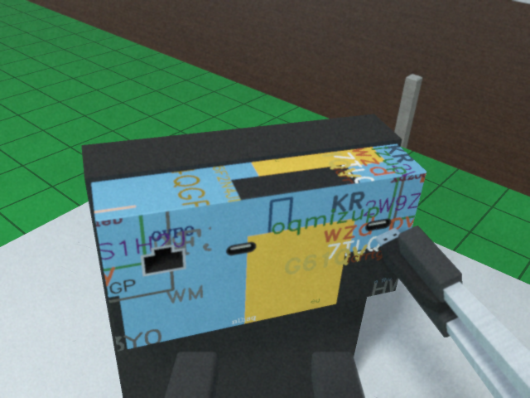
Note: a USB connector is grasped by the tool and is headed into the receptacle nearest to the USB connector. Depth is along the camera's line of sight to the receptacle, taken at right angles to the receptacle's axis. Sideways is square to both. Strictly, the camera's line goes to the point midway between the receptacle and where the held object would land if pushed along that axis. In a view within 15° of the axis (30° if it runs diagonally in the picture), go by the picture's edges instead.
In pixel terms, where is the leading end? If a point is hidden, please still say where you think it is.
[385, 234]
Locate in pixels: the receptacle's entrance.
[378, 224]
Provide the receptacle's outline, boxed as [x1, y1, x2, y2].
[366, 219, 389, 229]
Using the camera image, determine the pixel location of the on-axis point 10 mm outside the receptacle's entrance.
[392, 242]
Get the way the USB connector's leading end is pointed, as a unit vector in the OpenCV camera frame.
[-0.32, -0.50, 0.81]
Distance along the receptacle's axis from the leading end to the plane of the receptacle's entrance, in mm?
5 mm
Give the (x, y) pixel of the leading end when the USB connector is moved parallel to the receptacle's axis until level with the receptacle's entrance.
[378, 225]
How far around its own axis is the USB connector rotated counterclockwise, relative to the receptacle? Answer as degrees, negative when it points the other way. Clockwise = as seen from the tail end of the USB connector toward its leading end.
19.4
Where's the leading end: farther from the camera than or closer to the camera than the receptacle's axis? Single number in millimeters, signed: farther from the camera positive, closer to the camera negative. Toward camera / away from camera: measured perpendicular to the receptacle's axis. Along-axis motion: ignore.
1
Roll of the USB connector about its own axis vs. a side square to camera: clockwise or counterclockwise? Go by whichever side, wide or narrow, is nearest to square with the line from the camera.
clockwise
